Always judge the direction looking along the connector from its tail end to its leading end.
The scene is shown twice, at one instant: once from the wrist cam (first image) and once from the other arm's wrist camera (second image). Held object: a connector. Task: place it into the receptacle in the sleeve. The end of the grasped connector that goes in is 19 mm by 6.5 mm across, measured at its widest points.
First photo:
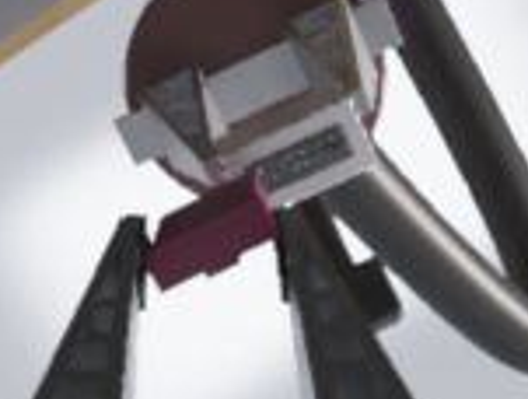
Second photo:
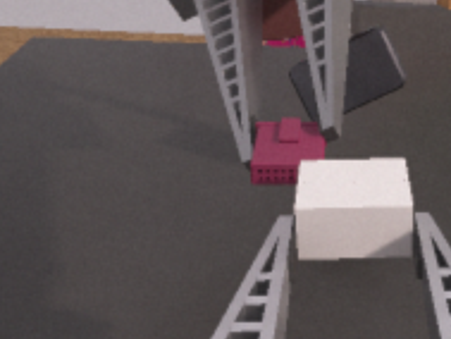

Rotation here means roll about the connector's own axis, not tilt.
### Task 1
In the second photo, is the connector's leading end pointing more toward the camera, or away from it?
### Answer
Toward

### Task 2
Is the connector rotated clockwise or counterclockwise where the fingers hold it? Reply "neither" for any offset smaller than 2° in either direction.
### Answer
Counterclockwise
